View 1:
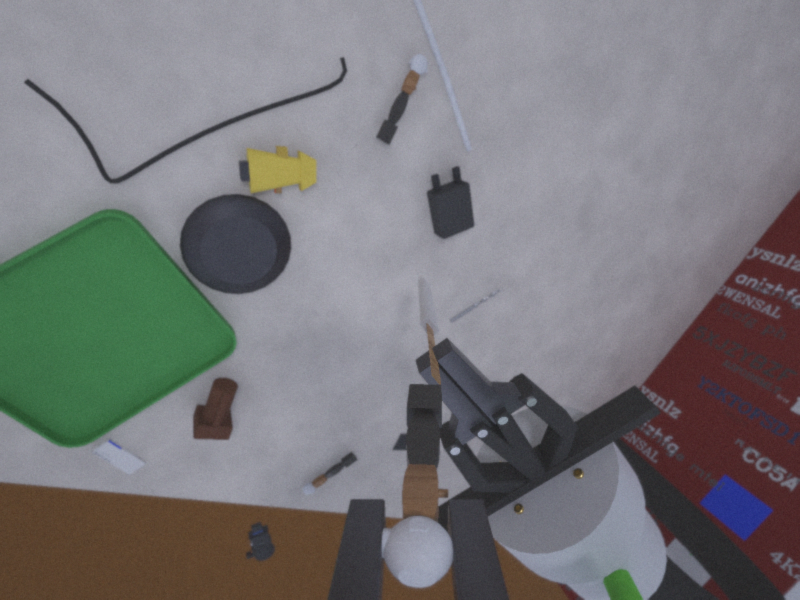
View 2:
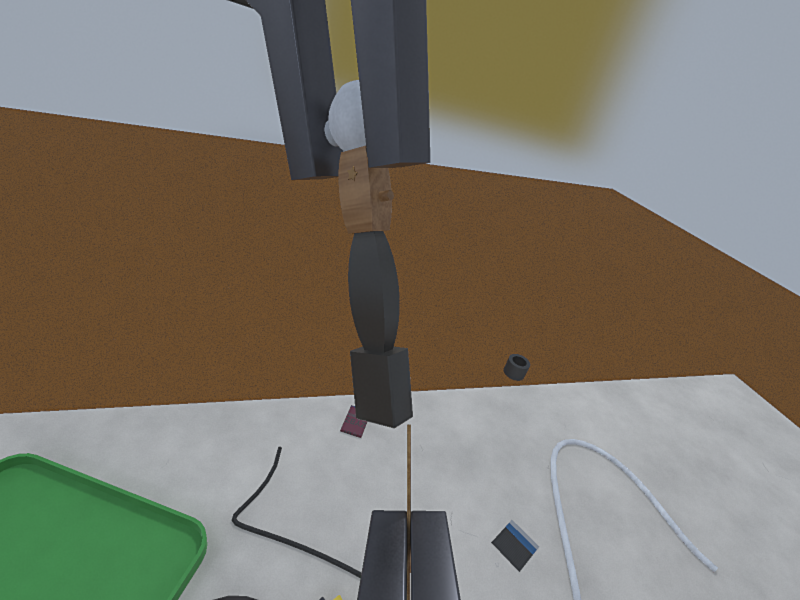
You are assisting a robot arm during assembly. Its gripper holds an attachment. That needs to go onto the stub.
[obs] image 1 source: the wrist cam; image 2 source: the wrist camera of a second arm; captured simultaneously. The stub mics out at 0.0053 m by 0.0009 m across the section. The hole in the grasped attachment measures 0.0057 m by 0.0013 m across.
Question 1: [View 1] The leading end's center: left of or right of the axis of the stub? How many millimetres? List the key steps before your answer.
Leading end at [425, 392], stub at [436, 379]
Gap along the axis ≈ 2.8 mm
Pushed straight on, it lands at [425, 389]
Its miss has a component of 12.1 px left
Scale that way ≈ 2.75 px/mm
Offset = 12.1 / 2.75 = 4.4 mm
Answer: left, 4.4 mm

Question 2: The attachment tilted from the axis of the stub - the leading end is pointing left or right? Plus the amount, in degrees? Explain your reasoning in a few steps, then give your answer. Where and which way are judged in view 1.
Leading end at [425, 392]
50 mm back along its center line: [420, 496]
If it were straight, that would be at [431, 488]
The difference has a component of 11.9 px left
At about 4.09 px/mm, that's 11.9 / 4.09 = 2.9 mm
Its back end leans asin(2.9 / 50) = 3° that way, so its leading end points right
Answer: right, 3°

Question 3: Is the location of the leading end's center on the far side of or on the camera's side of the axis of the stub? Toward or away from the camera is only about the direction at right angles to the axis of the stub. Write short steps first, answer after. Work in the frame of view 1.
View 1: leading end at [425, 392], stub at [436, 379]
View 2: leading end at [384, 418], stub at [409, 429]
Let g be the gap along the axis, d the offset away from view 1's camera, and s the offset to the right in view 1
s ≈ -4.4 mm
In view 1 it looks 4.2 mm out along the axis: 0.43 g + 0.9 d + 0.03 s = 4.2
In view 2 it looks 2.3 mm out along the axis: 0.91 g - 0.34 d - 0.21 s = 2.3
Solving: g = 2.8 mm, d = 3.5 mm
Answer: far side

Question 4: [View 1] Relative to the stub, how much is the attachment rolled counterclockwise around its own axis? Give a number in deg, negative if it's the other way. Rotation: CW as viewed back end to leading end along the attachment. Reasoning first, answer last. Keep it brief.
Across its leading end, its midline runs from [409, 392] to [441, 392]
Matched to the stub, that would run from [415, 380] to [434, 404]
So it's rolled about 54° counterclockwise
Answer: 54

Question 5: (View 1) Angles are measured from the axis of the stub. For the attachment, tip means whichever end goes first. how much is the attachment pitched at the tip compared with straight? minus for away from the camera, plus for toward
+3°

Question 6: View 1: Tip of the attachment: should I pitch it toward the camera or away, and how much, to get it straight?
Away, 3°
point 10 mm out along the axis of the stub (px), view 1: [438, 392]
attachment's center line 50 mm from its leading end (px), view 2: [365, 192]
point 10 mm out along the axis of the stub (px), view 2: [409, 386]
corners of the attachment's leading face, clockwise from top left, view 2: [355, 419], [375, 408], [414, 417], [394, 429]
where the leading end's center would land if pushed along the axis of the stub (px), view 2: [384, 430]
